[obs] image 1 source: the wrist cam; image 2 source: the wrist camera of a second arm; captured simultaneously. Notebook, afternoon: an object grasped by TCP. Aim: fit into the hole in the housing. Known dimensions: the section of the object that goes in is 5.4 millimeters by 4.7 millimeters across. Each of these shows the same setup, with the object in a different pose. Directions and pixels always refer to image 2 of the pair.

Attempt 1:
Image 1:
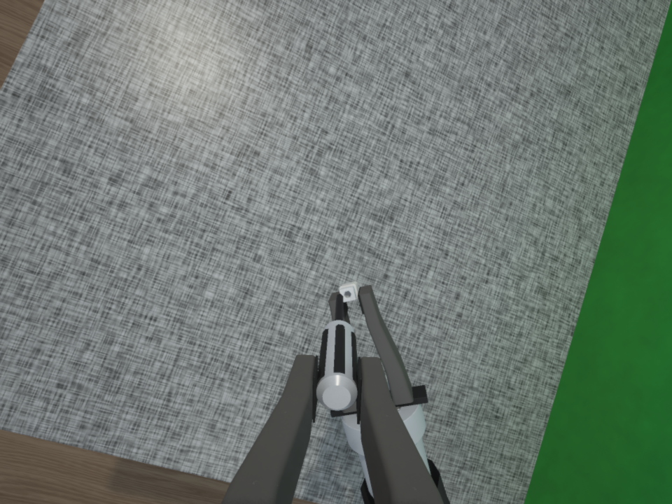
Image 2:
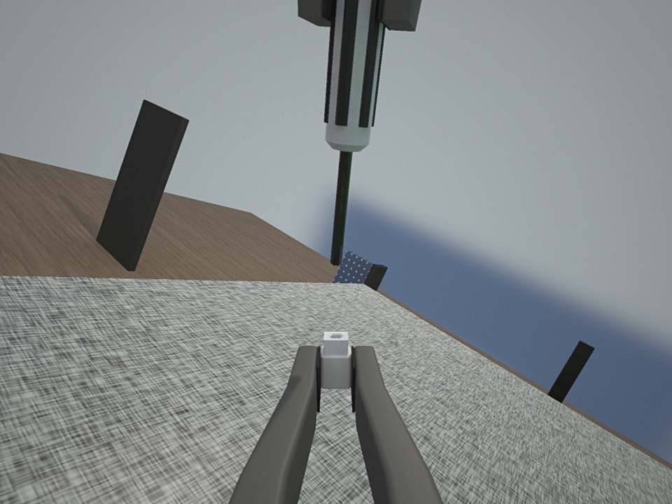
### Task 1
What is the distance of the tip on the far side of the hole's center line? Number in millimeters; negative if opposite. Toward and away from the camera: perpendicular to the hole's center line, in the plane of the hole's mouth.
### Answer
+4
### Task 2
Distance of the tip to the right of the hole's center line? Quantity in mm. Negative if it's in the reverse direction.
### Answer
0
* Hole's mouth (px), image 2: [336, 335]
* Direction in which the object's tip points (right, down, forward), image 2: [-0.08, 0.91, 0.40]

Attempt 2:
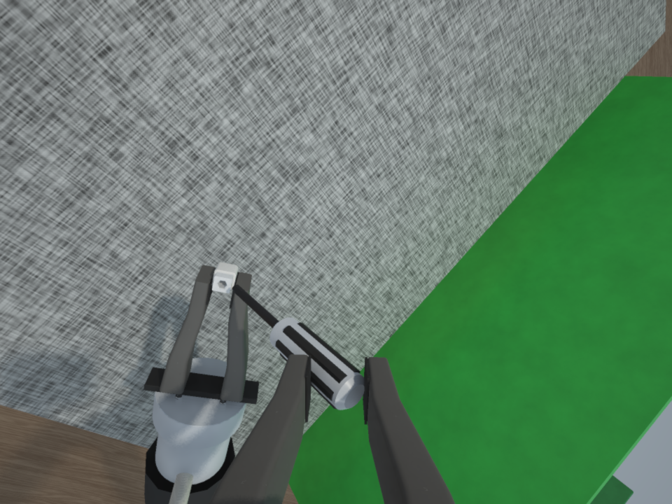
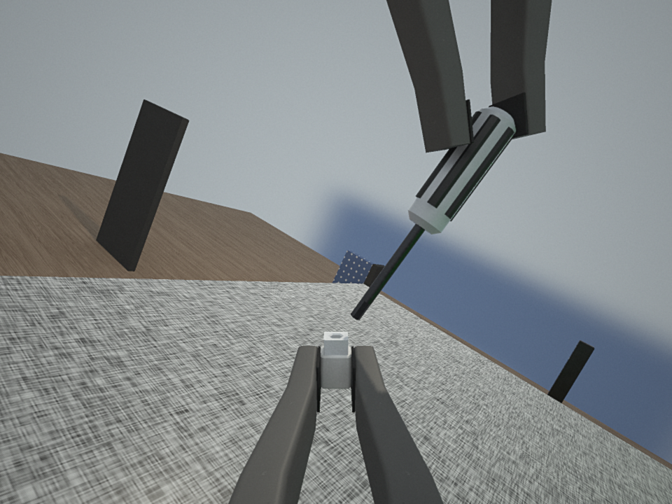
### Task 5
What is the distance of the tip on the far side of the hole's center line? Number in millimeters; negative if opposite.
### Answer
+3
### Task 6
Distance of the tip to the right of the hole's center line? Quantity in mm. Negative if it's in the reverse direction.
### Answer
+9
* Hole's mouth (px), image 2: [336, 335]
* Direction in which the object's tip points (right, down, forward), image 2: [-0.57, 0.81, 0.13]
